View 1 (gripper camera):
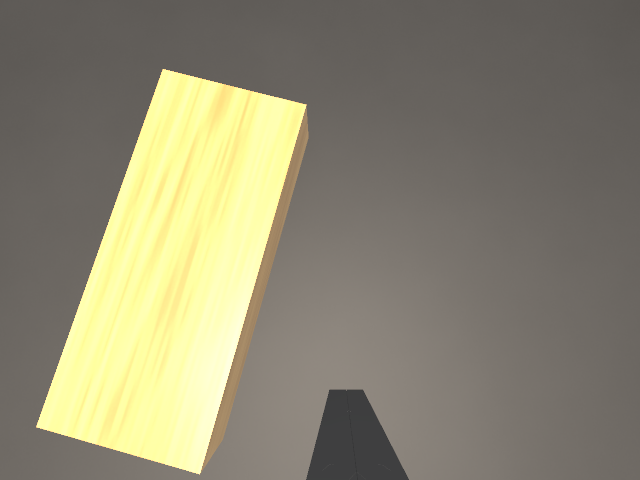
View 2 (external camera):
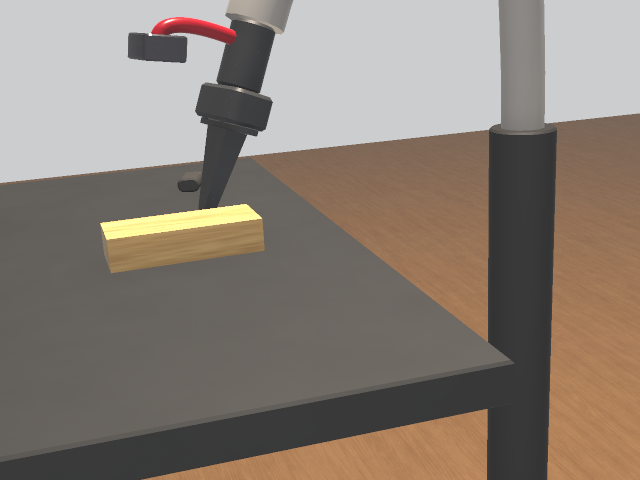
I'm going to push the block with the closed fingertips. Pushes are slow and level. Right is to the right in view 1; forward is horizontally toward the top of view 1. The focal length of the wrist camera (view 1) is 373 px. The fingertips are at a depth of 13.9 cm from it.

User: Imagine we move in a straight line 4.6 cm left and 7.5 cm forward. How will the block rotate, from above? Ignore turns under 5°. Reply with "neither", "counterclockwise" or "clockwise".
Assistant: counterclockwise
